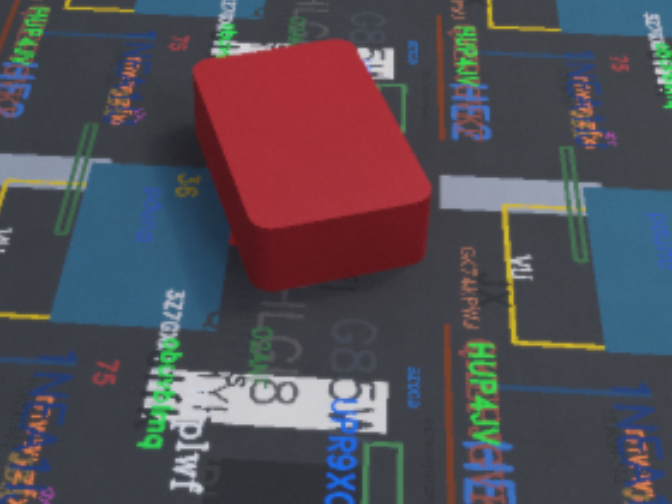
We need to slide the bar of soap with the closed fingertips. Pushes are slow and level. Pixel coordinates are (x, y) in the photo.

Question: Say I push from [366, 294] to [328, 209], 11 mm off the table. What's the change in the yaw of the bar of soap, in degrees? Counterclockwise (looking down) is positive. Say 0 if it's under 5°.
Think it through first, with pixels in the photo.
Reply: In the photo, it goes mostly up.
The center of mass is at [305, 157].
The push's line passes through the center of mass.
Pushing up, through the center of mass, slides it with almost no turn.
Answer: 0
